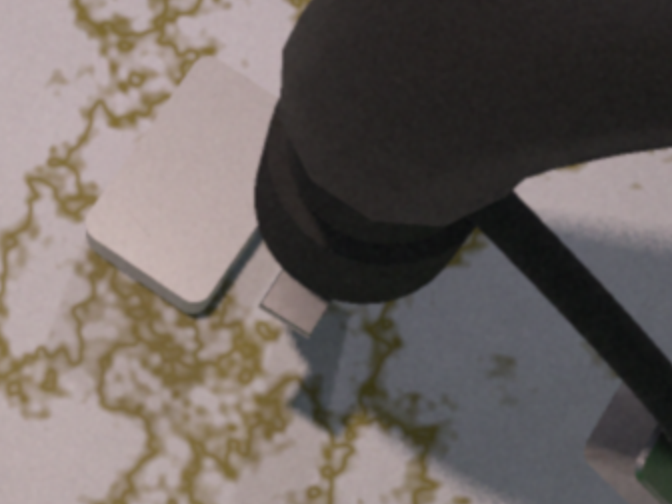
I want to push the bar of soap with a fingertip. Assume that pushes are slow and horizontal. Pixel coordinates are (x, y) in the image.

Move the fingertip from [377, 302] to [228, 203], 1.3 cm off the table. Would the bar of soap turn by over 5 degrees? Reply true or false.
false
